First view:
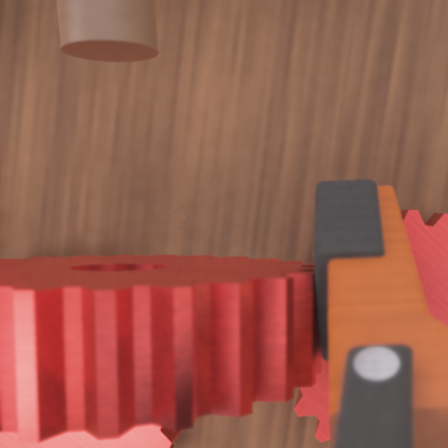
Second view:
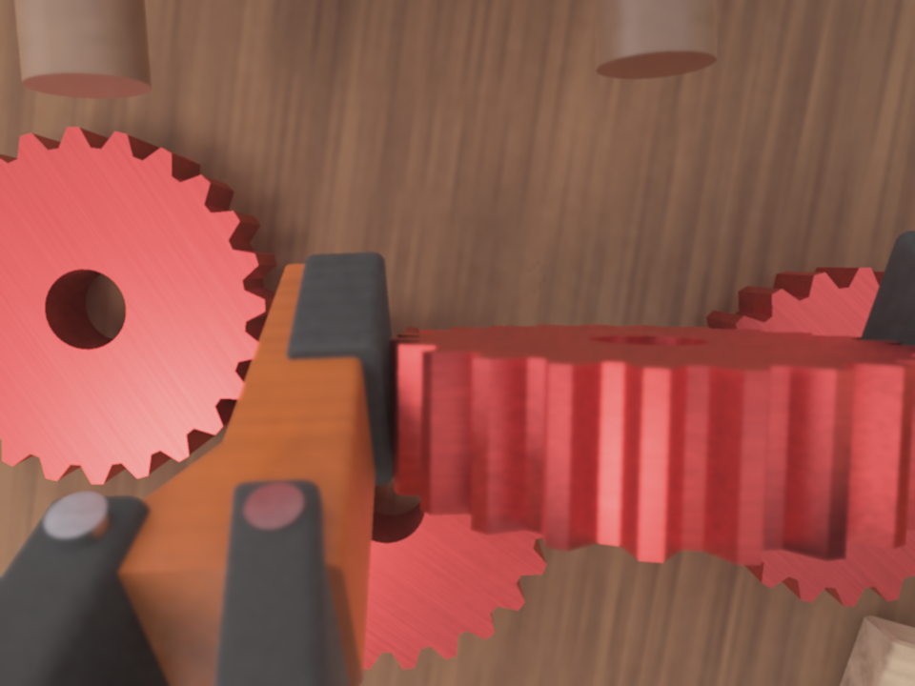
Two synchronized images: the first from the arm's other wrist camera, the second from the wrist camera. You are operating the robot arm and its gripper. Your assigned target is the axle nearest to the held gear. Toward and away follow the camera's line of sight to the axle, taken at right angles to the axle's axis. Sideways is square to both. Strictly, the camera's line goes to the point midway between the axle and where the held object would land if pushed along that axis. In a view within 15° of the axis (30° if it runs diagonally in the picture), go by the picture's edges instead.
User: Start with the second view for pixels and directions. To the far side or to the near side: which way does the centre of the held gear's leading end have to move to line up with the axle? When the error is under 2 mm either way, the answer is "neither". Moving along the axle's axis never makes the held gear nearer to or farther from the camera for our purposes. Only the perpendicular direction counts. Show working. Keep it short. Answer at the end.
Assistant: The second view: leading end at [648, 340], axle at [655, 65]
The first view: leading end at [119, 267], axle at [111, 51]
Let g be the gap along the axis, d the offset away from the second view's camera, and s the offset to the right in the second view
s ≈ -1.2 mm
In the second view it looks 30.5 mm out along the axis: 0.98 g + 0.21 d = 30.5
In the first view it looks -1.2 mm across the axis (right is positive): 0.56 d + 0.83 s = -1.2
Solving: g = 31.2 mm, d = -0.4 mm
Answer: neither
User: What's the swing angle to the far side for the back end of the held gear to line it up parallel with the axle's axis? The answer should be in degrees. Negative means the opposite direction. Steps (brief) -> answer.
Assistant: Leading end at [648, 340]
10 mm back along its center line: [646, 424]
If it were straight, that would be at [650, 424]
The difference has a component of 0.5 px to the near side
At about 1.73 px/mm, that's 0.5 / 1.73 = 0.3 mm
Its back end leans asin(0.3 / 10) = 2° that way, so its leading end points to the far side
Answer: +2
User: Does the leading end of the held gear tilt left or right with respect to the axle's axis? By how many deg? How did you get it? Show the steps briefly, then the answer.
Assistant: Leading end at [648, 340]
10 mm back along its center line: [646, 424]
If it were straight, that would be at [650, 424]
The difference has a component of 3.9 px left
At about 8.68 px/mm, that's 3.9 / 8.68 = 0.4 mm
Its back end leans asin(0.4 / 10) = 2° that way, so its leading end points right
Answer: Right, 2 deg
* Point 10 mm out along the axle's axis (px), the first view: [116, 122]
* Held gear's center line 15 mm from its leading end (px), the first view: [121, 365]
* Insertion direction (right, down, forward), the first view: [-0.04, -0.99, -0.10]
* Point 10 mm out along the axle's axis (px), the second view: [656, 155]
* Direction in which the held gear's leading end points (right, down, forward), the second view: [0.01, -1.00, -0.08]
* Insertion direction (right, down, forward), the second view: [-0.04, -0.99, -0.10]
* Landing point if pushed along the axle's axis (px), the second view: [644, 66]
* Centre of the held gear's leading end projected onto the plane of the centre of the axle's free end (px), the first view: [102, 51]
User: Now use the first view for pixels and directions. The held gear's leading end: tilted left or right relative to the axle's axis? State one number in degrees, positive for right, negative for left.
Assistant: +3
